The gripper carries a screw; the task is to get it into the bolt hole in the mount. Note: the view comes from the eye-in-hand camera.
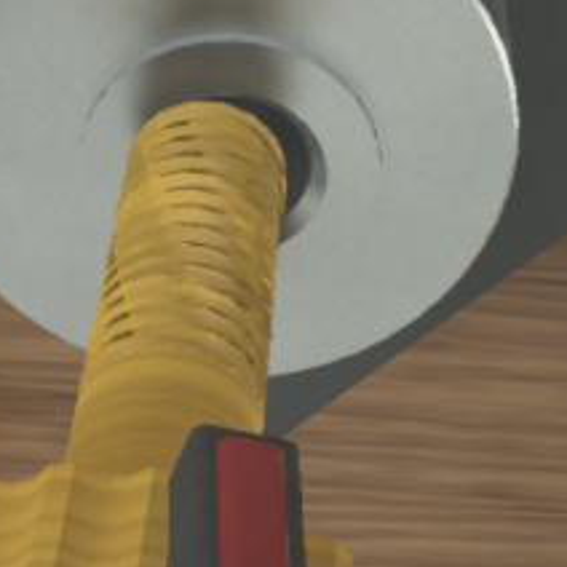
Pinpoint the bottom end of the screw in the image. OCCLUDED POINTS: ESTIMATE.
(207, 167)

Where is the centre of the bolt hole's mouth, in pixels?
(228, 177)

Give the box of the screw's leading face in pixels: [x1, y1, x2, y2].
[134, 103, 280, 226]

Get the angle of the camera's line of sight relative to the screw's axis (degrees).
36°

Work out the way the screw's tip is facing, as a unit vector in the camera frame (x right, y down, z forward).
[0.11, -0.79, 0.61]

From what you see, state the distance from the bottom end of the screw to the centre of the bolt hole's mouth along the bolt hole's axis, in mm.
3.0 mm

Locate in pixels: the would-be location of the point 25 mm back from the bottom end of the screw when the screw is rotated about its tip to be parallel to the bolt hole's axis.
(193, 305)

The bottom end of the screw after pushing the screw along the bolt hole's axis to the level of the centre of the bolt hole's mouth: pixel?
(209, 152)

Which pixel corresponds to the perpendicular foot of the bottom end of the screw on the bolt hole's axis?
(227, 192)

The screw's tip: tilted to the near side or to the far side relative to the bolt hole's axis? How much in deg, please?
Far side, 1°

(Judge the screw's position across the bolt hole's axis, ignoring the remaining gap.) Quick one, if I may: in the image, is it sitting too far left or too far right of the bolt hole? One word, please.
left

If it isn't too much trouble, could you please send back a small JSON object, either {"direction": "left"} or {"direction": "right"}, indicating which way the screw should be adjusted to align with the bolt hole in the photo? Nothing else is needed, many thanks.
{"direction": "right"}

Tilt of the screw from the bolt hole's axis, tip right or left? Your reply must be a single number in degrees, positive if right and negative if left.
+2

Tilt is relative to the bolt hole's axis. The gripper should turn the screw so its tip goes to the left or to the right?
So the tip goes to the left.

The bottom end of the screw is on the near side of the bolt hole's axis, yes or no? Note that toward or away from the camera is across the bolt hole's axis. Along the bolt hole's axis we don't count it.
Yes

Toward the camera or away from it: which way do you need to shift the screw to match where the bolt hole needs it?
Away
